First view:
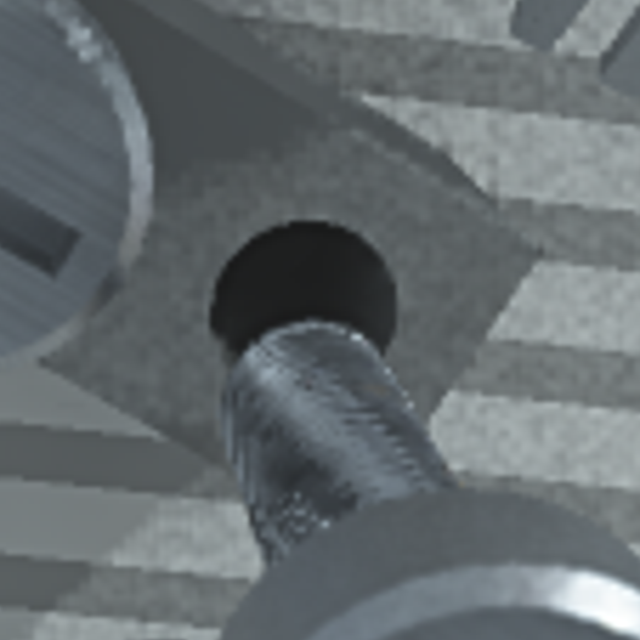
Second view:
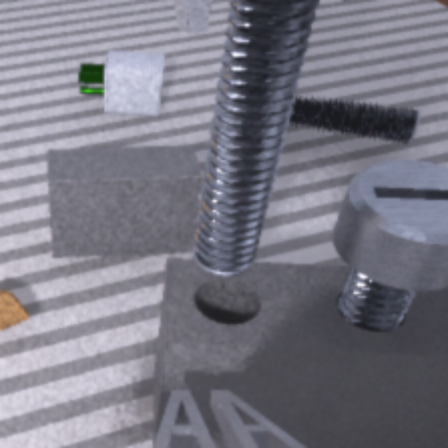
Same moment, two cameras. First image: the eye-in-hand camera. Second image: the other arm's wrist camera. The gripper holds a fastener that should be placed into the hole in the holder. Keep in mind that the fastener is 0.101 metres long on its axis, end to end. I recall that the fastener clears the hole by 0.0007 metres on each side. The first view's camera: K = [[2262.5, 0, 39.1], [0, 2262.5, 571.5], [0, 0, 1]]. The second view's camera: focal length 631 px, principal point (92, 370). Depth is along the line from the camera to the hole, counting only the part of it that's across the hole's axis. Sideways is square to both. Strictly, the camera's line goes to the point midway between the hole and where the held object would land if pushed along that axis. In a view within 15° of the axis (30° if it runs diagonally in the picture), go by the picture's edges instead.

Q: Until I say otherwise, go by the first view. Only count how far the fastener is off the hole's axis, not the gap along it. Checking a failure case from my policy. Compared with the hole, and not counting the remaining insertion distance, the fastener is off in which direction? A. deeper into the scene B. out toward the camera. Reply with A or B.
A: A
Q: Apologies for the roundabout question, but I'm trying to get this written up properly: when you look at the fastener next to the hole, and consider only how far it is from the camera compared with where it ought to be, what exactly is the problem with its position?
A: It's too far from the camera
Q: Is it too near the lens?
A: No
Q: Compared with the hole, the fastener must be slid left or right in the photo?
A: Right
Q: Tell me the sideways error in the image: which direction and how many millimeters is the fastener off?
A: Left, 4 mm
